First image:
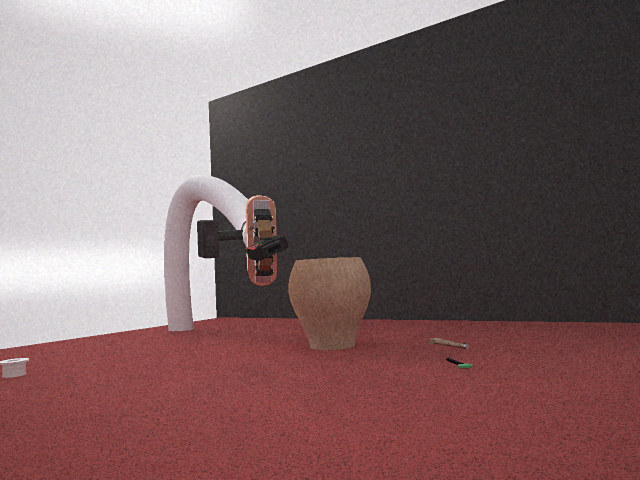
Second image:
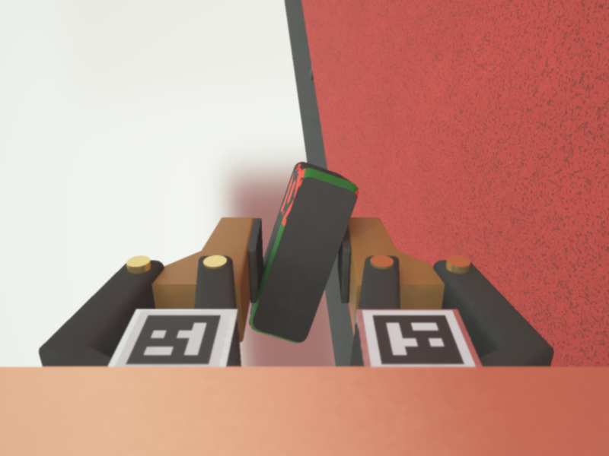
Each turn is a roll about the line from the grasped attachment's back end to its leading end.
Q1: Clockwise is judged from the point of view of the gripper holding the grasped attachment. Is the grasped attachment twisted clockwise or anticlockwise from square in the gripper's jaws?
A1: clockwise
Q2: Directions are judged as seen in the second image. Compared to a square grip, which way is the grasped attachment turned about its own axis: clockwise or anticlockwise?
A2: clockwise
